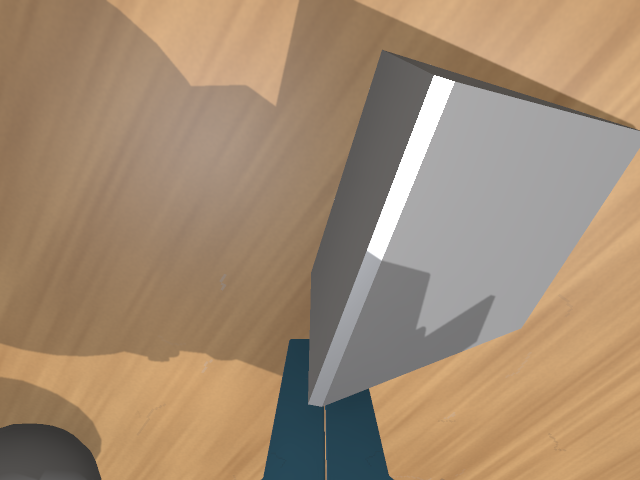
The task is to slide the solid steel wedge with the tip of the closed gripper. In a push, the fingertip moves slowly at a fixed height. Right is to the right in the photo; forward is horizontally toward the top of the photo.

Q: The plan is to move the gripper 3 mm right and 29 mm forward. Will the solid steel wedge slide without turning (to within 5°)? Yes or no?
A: No
